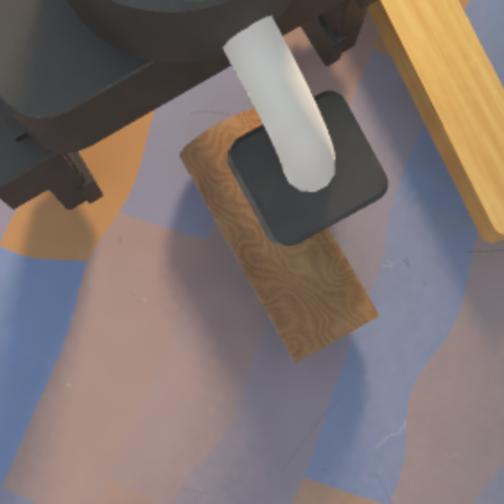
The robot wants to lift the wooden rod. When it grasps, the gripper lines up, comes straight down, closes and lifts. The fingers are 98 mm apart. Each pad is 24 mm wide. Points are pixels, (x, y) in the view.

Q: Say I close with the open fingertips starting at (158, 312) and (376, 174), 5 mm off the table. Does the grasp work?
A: Yes.
